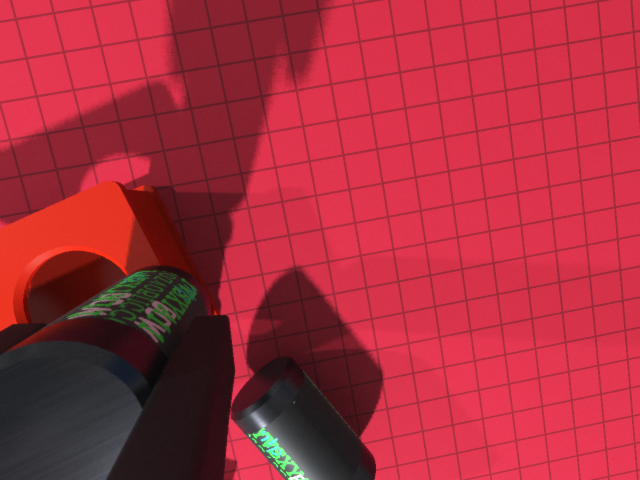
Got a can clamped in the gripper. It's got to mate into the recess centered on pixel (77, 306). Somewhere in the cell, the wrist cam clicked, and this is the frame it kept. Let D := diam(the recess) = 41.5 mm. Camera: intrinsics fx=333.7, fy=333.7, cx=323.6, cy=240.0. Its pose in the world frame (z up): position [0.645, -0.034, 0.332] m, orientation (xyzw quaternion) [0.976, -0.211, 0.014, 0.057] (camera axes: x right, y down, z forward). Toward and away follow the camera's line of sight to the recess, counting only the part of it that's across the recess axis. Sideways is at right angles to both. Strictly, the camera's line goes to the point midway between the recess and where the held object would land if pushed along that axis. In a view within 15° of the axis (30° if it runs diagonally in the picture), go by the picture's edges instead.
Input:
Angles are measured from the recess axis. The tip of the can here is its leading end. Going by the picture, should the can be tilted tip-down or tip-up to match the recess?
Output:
tip-down

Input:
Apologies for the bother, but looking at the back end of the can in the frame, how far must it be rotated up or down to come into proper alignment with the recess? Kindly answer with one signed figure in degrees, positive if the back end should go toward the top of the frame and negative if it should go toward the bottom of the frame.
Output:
+6°

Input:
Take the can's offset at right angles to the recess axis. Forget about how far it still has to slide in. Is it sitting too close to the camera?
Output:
Yes

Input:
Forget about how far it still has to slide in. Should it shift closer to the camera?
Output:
No

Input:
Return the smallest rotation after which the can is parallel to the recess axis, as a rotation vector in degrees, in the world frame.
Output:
[-5, -5, 0]

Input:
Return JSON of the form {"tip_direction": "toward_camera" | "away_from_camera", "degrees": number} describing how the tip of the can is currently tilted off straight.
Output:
{"tip_direction": "away_from_camera", "degrees": 5}

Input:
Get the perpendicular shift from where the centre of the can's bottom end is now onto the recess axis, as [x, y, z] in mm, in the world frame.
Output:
[-29.6, 13.9, 0.0]

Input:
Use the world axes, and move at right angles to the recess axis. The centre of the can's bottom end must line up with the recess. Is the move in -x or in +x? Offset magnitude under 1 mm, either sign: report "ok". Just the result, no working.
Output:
-x

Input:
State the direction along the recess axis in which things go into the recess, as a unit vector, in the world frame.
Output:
[0.00, 0.00, -1.00]

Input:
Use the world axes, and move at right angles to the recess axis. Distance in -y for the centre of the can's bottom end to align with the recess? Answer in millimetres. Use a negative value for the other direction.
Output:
-13.9
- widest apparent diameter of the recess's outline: 117 px
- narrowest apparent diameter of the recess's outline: 107 px
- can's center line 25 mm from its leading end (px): (137, 340)
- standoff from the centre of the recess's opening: 3.9 mm
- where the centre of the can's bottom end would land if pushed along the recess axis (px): (167, 306)
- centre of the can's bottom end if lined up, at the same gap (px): (70, 309)
